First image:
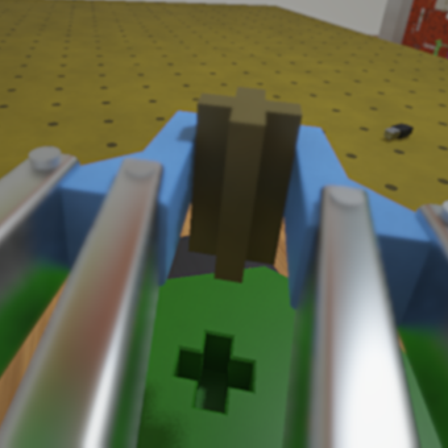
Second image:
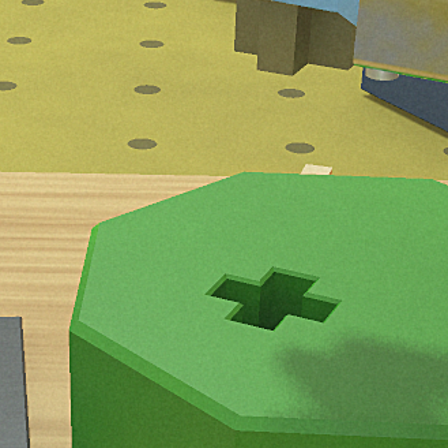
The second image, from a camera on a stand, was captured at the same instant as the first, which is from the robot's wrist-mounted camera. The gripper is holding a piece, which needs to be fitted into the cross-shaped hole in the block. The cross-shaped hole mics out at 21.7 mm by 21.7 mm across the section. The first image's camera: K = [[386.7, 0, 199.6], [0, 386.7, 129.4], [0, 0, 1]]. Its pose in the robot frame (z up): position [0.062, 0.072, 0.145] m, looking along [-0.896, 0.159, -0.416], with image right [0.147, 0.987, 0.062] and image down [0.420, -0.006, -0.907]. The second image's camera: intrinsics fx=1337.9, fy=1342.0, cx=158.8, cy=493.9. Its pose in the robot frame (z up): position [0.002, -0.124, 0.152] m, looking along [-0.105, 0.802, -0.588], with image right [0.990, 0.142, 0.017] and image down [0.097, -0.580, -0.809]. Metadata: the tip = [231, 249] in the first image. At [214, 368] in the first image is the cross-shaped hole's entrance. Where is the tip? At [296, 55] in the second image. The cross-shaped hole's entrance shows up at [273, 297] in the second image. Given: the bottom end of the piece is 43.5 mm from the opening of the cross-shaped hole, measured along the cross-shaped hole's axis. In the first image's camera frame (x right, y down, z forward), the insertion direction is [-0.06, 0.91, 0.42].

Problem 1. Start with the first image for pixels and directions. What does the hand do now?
It's lined up and straight, so guide it straight in.
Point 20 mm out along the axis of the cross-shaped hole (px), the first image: [220, 317]
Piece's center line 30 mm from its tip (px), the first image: [246, 131]
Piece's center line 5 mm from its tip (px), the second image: [299, 23]
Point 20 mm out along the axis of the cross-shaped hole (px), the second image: [281, 193]
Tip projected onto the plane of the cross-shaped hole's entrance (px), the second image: [278, 296]
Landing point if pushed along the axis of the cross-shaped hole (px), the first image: [216, 370]
